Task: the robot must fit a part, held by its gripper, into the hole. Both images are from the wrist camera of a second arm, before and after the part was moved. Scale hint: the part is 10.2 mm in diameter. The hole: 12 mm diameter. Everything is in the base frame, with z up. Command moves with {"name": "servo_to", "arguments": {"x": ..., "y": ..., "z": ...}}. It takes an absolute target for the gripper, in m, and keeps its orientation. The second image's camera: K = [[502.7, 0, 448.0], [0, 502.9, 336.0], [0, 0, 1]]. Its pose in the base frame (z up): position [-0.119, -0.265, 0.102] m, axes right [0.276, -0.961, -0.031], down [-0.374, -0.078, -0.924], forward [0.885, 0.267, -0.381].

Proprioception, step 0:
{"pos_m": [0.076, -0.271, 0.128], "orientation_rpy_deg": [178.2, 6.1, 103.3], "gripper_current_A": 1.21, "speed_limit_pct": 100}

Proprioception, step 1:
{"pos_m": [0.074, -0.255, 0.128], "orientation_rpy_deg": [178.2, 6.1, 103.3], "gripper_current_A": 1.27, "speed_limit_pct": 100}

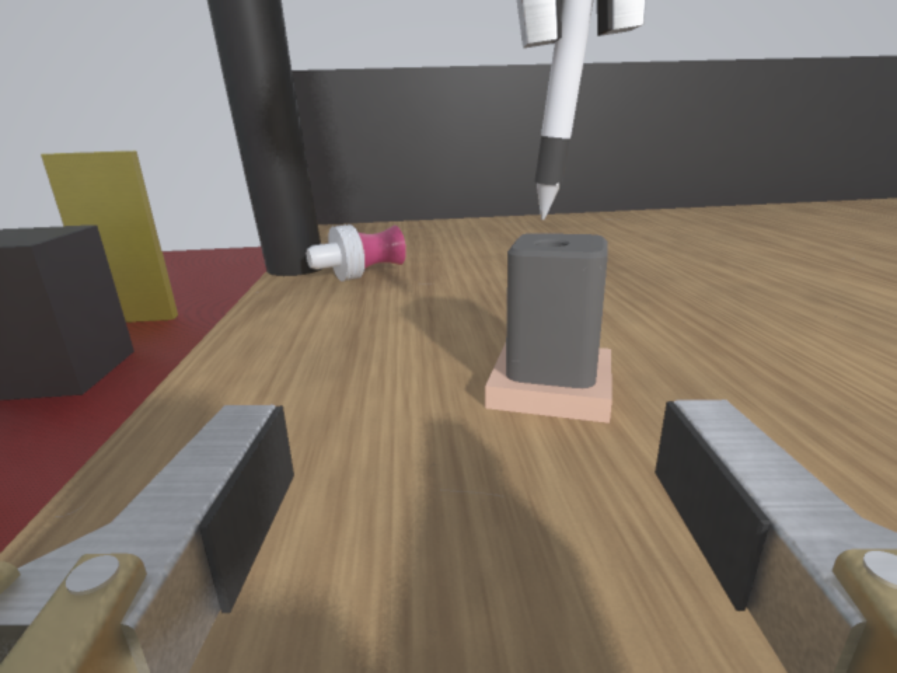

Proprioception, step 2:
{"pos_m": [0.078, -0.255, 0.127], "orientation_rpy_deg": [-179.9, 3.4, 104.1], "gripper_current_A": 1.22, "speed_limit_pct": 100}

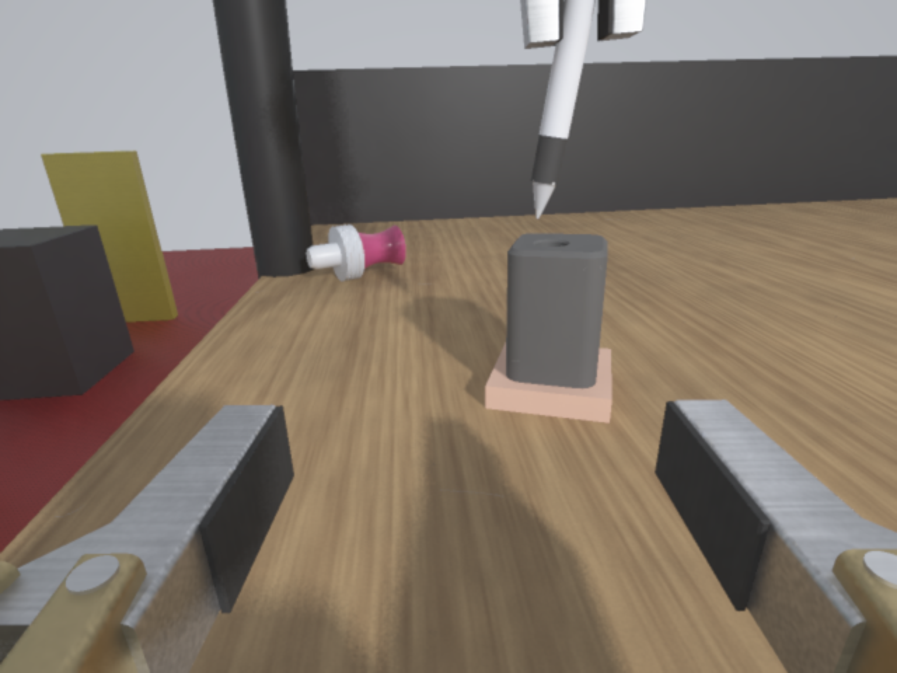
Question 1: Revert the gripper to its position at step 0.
{"name": "servo_to", "arguments": {"x": 0.076, "y": -0.271, "z": 0.128}}
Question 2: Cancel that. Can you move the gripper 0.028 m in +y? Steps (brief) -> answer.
Now at [0.078, -0.255, 0.127]
Move by [0.000, 0.028, 0.000]
x: 0.078 + 0.000 = 0.078
y: -0.255 + 0.028 = -0.227
z: 0.127 + 0.000 = 0.127
So: {"name": "servo_to", "arguments": {"x": 0.078, "y": -0.227, "z": 0.127}}
